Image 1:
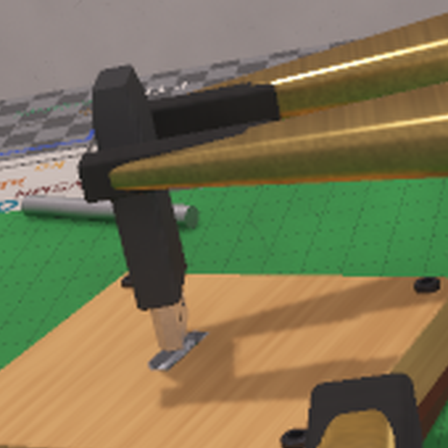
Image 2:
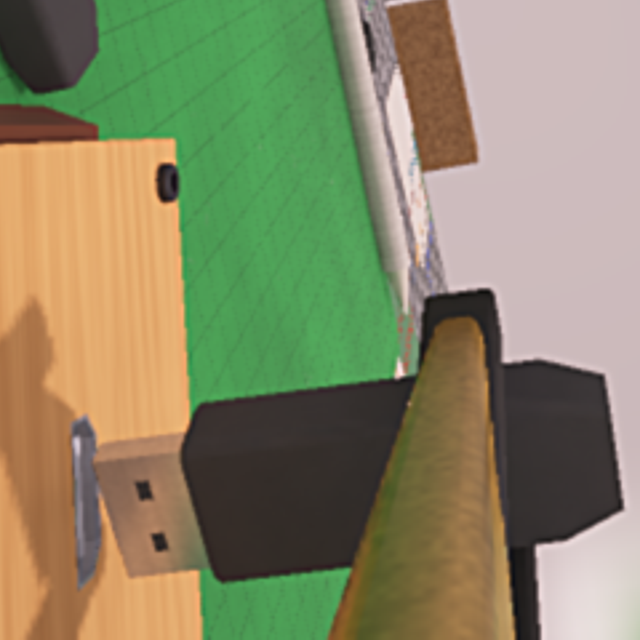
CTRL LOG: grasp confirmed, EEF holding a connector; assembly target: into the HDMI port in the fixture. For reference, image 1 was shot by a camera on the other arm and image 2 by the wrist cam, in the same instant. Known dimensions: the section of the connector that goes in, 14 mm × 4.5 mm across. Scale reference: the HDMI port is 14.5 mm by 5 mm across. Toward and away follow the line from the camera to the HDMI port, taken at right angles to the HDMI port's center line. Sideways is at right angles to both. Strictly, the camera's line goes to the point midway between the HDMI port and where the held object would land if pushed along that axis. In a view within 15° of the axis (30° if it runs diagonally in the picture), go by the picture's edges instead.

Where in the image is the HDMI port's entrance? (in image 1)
(175, 350)

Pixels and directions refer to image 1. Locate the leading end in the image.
(174, 334)

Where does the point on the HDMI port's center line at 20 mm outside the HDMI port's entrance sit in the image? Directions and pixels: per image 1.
(154, 246)

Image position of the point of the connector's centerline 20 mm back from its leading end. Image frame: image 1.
(149, 232)

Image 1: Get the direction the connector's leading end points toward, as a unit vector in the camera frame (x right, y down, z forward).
[0.17, 0.94, 0.30]

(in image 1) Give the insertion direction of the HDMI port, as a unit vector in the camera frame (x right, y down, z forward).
[0.15, 0.96, 0.25]

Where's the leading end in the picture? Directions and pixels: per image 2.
(115, 504)

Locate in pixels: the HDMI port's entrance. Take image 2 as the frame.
(86, 496)

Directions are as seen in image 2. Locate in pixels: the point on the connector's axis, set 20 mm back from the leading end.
(316, 479)

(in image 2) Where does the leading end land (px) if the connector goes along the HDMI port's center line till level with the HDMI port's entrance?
(89, 506)

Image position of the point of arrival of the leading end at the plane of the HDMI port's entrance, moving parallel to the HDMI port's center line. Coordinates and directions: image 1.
(176, 347)

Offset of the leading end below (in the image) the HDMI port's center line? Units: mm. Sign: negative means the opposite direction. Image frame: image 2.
0.9

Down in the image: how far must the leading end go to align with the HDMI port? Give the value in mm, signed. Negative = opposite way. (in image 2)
-0.9

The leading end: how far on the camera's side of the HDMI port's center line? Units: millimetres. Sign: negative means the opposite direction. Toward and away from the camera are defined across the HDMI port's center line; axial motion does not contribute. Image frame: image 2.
-0.7

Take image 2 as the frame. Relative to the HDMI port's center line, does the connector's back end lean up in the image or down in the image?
up

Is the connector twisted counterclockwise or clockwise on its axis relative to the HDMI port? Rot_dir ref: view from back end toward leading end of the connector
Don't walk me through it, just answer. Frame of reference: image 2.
counterclockwise

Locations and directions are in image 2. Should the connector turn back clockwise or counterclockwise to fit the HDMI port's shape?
clockwise
